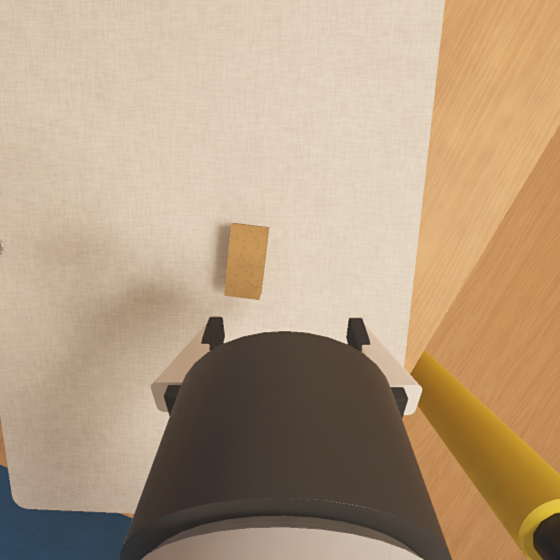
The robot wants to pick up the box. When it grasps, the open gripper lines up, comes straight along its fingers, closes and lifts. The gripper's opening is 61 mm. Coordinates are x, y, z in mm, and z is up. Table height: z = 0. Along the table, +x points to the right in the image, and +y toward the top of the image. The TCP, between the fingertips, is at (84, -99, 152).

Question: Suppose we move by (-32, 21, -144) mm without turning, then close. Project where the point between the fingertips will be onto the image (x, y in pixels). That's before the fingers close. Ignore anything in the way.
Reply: (251, 254)

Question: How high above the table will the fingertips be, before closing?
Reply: 8 mm

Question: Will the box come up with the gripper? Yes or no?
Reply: Yes

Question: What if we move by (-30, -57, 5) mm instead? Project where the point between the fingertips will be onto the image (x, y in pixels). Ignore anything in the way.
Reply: (227, 435)

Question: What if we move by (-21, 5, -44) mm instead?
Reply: (252, 297)

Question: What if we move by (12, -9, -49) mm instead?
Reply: (304, 315)

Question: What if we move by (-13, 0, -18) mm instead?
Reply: (261, 316)
